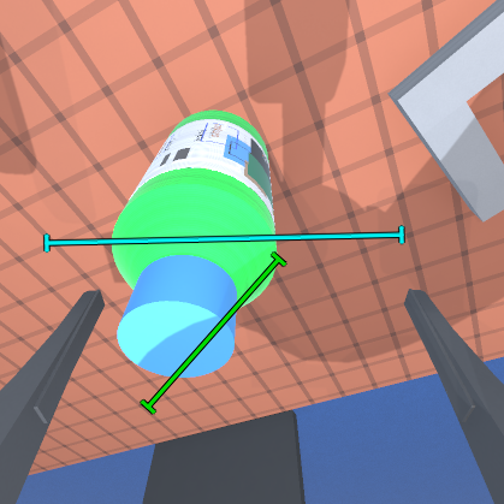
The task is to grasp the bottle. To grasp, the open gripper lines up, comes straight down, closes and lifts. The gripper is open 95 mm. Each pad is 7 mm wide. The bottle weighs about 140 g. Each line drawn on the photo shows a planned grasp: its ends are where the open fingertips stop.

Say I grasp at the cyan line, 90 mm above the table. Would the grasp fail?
Yes
